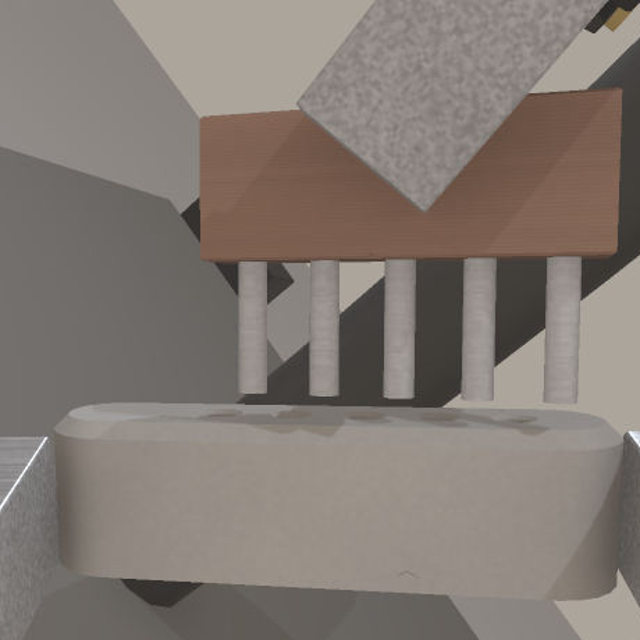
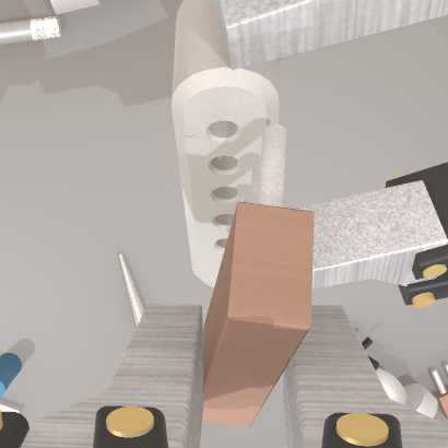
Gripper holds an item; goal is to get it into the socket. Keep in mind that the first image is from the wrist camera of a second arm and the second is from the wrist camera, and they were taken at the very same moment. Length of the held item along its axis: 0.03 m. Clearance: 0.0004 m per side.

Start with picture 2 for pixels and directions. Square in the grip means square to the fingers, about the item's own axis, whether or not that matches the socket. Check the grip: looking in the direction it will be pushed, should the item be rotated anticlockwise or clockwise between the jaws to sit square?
It should be rotated anticlockwise between the jaws.
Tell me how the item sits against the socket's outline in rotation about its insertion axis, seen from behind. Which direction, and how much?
Clockwise, 8.7 degrees
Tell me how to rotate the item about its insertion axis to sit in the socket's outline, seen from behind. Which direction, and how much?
Counterclockwise, 8.7 degrees
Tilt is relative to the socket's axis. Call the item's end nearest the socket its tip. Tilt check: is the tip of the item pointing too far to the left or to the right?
right
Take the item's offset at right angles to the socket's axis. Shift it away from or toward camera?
Away
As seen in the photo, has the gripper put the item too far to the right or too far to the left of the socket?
It has put it too far to the right.
